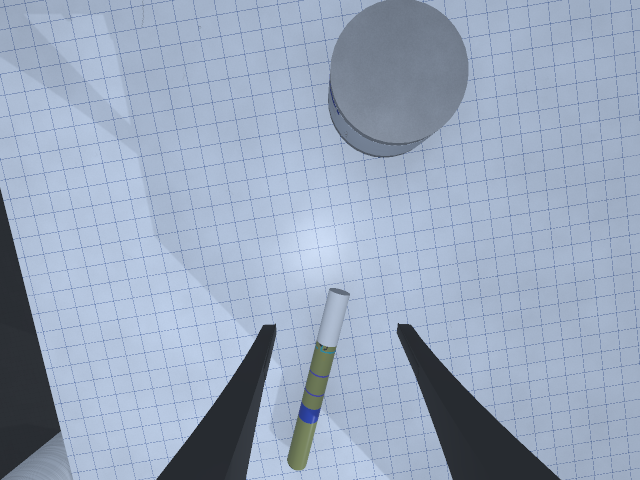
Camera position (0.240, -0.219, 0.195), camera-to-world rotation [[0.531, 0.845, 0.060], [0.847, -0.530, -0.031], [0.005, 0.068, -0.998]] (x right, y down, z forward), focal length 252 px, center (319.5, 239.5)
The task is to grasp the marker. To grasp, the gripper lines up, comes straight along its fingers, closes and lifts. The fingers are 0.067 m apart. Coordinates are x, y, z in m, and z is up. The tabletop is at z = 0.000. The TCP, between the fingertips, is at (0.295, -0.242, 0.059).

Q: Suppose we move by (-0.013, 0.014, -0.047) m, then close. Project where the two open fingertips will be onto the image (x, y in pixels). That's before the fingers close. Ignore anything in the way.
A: (293, 277) and (384, 277)

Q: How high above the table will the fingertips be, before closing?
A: 0.013 m

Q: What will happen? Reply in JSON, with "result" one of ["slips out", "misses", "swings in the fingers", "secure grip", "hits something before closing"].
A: {"result": "misses"}

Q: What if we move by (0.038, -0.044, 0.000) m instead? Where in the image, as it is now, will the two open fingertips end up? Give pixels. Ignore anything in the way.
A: (247, 424) and (364, 423)

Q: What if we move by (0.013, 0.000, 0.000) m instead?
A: (289, 347) and (409, 347)

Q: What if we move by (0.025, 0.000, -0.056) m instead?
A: (305, 325) and (391, 325)

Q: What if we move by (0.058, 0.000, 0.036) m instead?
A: (336, 475) and (492, 474)

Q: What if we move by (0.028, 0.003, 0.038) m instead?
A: (305, 420) and (468, 419)

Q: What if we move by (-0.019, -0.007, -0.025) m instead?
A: (257, 292) and (361, 292)
